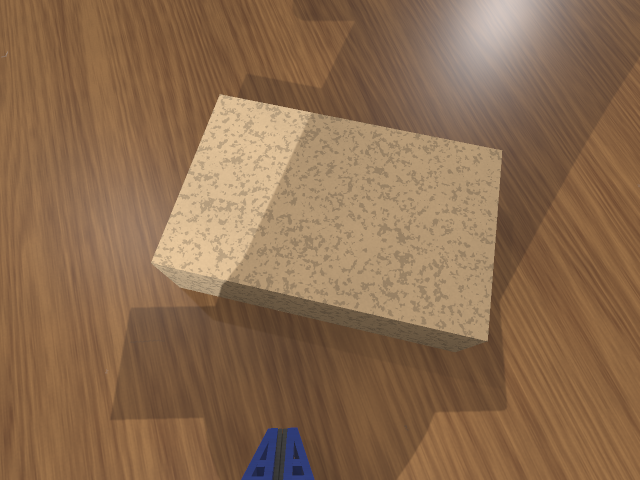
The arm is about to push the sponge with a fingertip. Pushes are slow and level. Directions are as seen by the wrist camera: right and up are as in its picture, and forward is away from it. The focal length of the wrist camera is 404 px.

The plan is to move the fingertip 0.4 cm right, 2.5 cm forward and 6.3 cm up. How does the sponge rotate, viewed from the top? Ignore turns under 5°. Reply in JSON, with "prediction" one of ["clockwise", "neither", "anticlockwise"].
{"prediction": "clockwise"}
